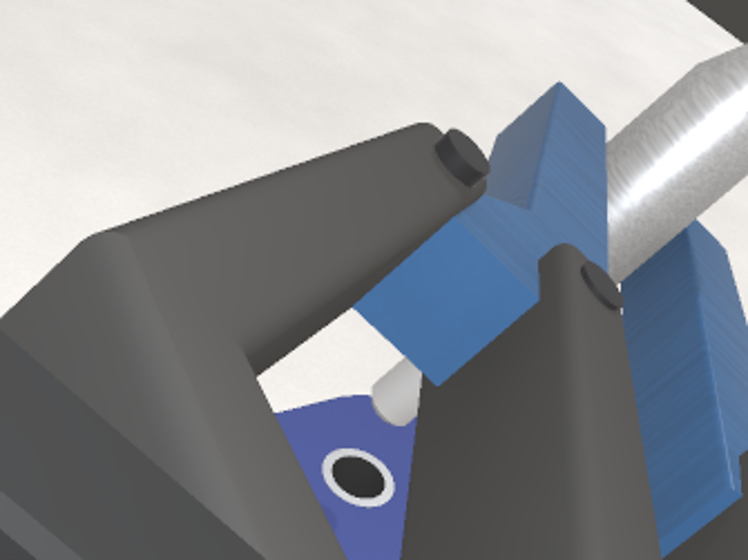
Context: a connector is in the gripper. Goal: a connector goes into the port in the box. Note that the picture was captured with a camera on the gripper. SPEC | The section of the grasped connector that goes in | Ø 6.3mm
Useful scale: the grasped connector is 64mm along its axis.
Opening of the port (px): [358, 477]
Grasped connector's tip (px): [384, 408]
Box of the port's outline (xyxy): [331, 455, 384, 499]
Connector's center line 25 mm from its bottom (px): [531, 282]
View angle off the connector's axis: 62 deg
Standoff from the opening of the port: 10.3 mm
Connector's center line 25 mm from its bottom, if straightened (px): [469, 246]
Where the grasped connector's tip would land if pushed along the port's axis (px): [352, 471]
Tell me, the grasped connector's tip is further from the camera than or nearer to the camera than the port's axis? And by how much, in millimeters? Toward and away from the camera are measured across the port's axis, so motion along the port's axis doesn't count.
0.4 mm further
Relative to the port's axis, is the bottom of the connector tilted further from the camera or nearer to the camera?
Nearer
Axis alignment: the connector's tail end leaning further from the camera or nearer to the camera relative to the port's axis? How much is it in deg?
6 deg further
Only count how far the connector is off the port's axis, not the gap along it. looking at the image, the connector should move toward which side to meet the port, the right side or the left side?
the right side
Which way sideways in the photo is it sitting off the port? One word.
left
